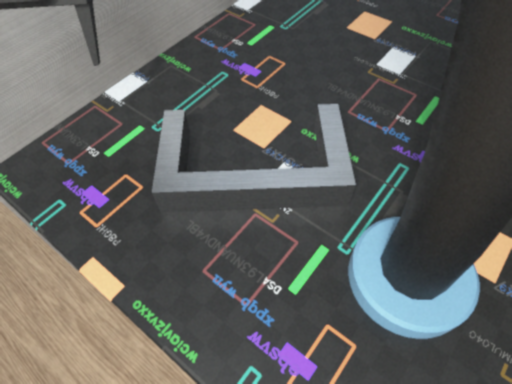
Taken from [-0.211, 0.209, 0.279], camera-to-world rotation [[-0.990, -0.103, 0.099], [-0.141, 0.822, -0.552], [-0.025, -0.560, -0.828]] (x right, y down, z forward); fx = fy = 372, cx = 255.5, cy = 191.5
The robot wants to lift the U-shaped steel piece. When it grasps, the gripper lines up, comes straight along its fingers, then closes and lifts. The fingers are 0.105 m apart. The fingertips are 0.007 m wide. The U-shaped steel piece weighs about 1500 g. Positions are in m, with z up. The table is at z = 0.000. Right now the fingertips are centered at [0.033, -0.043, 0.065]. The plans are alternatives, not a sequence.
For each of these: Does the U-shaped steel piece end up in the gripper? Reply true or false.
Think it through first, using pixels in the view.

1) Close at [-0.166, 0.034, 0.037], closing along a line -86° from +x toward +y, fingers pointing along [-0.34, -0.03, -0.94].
Open fingertips: [232, 233] and [244, 128]
Their height above the table: 0.037 m
Way in: clear.
Between the pads: nothing. They close 0.004 m short of it.
Answer: false

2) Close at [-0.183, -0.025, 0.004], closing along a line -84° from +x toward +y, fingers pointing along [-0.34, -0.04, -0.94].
Open fingertips: [268, 194] and [269, 110]
Their height above the table: 0.004 m
Way in: a finger hits the U-shaped steel piece at [252, 179].
Answer: false
